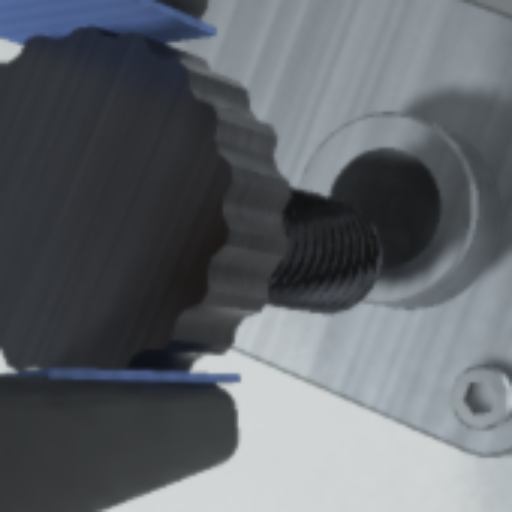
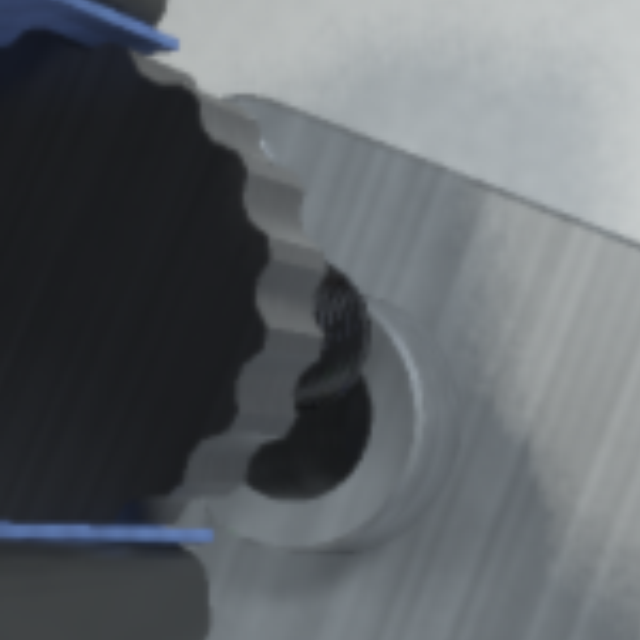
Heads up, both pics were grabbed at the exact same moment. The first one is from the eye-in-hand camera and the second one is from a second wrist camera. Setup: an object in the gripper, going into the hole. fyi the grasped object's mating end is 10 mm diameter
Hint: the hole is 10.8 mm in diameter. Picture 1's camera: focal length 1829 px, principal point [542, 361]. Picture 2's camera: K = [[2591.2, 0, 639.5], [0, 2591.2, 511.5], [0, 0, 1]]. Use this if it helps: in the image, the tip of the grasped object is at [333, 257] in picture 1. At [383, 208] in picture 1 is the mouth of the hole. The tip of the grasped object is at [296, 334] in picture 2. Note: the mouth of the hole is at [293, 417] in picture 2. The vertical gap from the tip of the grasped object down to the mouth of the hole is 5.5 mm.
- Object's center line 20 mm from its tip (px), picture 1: [213, 232]
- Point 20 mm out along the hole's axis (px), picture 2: [149, 398]
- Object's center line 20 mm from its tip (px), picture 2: [172, 311]
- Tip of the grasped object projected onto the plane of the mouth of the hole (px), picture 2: [331, 341]
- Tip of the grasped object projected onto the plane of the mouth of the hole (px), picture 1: [356, 262]

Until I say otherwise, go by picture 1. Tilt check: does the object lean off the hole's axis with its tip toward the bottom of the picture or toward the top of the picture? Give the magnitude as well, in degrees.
0°

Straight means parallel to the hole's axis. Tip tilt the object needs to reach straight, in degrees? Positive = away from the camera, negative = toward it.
+5°

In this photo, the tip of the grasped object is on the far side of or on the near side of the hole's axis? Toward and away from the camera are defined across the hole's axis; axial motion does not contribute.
Far side

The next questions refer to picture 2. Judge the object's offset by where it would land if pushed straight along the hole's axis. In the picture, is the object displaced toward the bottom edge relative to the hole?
No
